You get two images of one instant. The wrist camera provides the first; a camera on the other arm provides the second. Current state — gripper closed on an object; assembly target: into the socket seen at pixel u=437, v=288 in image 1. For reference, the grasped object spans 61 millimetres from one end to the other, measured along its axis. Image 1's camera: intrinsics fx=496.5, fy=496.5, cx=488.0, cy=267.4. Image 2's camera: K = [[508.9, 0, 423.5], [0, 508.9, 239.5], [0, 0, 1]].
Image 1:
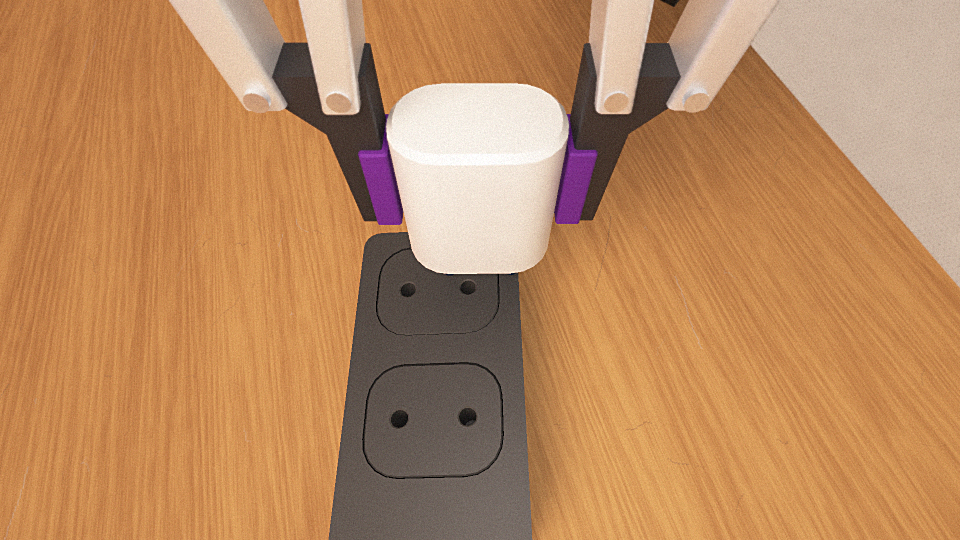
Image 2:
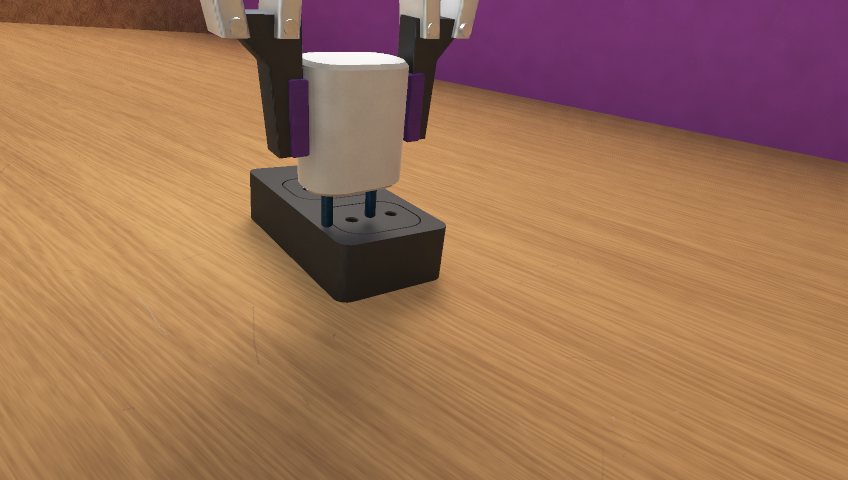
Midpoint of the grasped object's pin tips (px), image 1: (480, 270)
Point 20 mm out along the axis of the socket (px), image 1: (427, 256)
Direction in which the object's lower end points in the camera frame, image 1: [0.00, 0.54, 0.84]
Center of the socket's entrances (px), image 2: (371, 216)
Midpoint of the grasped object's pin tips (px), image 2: (349, 220)
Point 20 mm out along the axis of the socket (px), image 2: (375, 169)
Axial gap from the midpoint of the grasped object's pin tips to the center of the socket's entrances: 2 mm
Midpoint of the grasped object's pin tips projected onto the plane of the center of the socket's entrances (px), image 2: (348, 225)
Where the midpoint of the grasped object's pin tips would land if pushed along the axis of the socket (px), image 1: (480, 273)

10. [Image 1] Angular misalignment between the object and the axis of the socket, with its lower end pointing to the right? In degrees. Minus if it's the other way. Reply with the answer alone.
-4

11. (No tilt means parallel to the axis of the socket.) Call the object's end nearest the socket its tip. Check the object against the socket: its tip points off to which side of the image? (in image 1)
Left

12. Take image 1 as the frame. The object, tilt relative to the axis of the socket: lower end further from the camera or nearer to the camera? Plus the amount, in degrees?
Nearer, 3°

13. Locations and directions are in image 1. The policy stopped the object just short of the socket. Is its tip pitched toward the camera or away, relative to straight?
Its tip is pitched toward the camera.

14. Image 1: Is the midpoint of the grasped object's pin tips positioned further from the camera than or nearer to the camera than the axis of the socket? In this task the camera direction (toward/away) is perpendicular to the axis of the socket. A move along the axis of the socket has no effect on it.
Further

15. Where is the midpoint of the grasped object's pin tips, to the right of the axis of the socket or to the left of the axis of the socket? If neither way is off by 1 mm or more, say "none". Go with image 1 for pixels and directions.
Right

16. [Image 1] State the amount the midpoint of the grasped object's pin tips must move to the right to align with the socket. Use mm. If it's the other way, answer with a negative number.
-14

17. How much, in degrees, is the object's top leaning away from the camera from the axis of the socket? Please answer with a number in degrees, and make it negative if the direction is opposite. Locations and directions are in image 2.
-5

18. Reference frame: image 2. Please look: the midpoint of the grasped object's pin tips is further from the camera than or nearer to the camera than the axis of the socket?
Nearer

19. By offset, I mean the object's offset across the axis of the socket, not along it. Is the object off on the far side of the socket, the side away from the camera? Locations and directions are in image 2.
No

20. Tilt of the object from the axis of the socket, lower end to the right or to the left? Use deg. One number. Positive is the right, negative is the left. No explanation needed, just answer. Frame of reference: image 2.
1
